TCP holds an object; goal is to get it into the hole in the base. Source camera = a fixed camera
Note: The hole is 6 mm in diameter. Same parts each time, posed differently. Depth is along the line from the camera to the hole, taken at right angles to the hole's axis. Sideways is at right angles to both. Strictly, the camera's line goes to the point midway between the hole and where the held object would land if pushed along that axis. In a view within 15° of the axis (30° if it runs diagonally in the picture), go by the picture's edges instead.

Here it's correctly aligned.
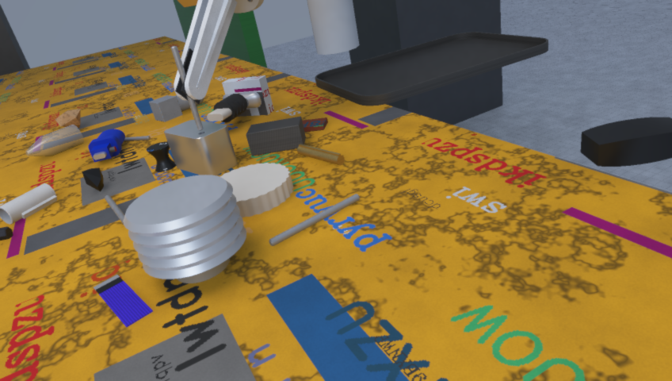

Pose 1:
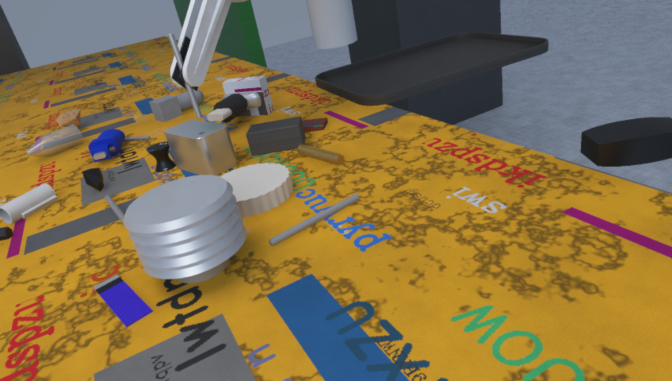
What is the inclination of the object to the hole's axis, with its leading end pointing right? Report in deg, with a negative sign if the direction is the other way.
1

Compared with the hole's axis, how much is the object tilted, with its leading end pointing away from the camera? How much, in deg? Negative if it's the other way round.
-9

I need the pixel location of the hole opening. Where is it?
x=201, y=133

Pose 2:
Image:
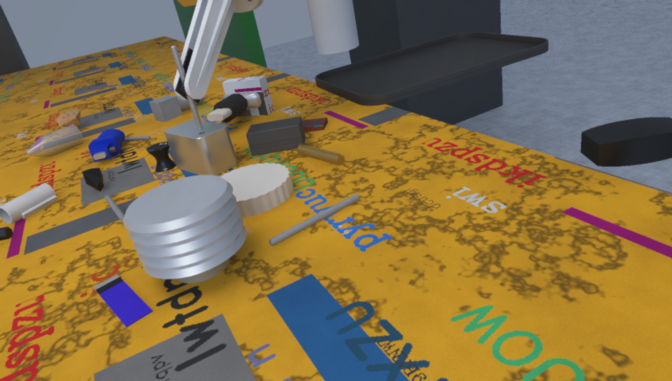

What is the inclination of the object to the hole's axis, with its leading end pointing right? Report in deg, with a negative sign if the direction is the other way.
0

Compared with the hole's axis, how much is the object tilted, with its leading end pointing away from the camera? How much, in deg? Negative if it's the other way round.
0

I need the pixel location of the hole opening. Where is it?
x=201, y=133

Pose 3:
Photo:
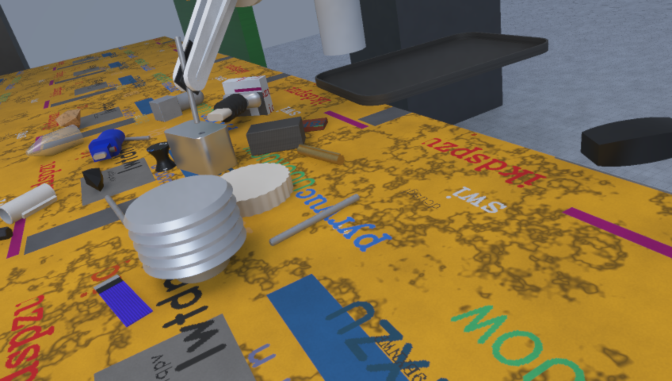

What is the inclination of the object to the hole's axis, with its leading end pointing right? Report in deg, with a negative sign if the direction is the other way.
-5

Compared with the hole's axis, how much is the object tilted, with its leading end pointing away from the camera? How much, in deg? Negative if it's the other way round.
-8

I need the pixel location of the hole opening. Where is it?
x=201, y=133

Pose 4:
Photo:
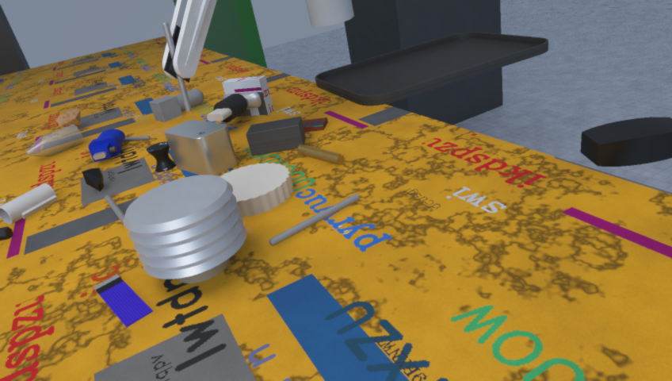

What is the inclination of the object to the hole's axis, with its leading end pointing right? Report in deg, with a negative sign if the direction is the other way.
-3

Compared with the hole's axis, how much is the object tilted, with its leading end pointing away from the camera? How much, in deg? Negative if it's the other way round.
-3

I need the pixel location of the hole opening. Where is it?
x=201, y=133

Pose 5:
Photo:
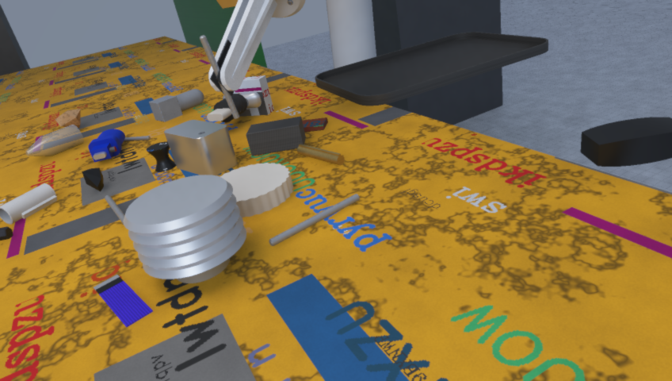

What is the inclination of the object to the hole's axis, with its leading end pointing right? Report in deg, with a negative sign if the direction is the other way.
7

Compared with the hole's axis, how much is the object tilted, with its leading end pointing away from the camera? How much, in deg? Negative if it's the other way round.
8

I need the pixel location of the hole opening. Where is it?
x=201, y=133
